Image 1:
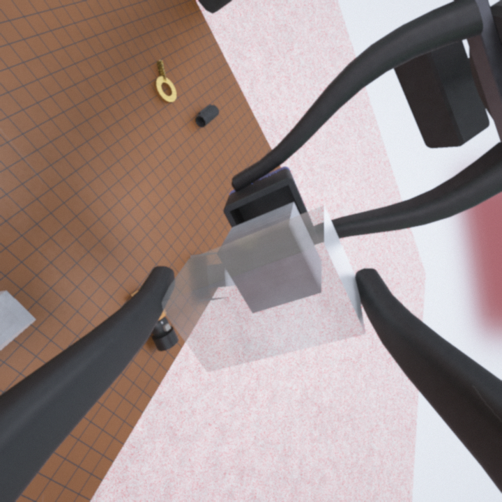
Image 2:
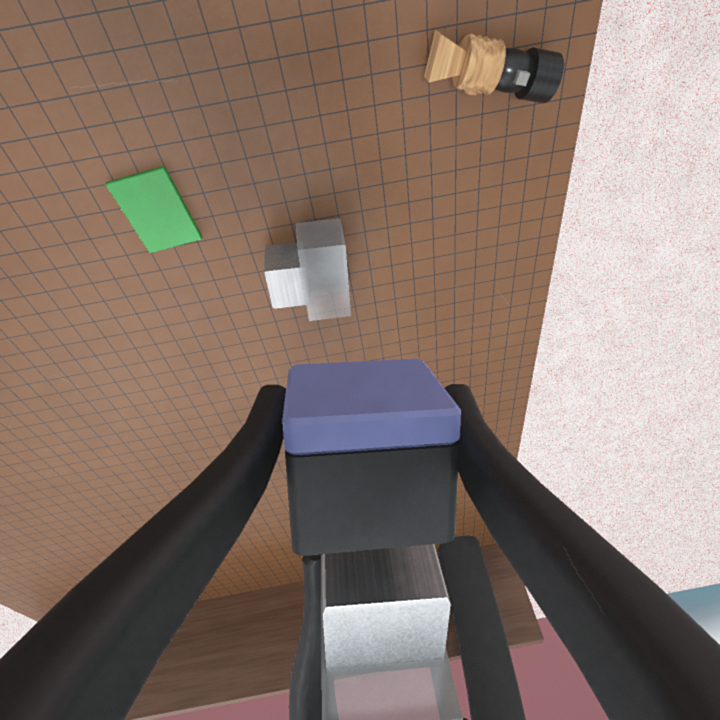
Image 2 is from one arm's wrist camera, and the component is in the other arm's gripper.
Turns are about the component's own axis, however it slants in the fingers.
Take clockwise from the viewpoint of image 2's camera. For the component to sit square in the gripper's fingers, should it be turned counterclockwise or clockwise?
Counterclockwise

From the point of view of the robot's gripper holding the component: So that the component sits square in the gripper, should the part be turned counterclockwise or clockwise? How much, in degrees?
Clockwise, 27°

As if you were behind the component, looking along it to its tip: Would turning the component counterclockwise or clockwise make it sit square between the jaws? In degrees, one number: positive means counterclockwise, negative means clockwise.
-27
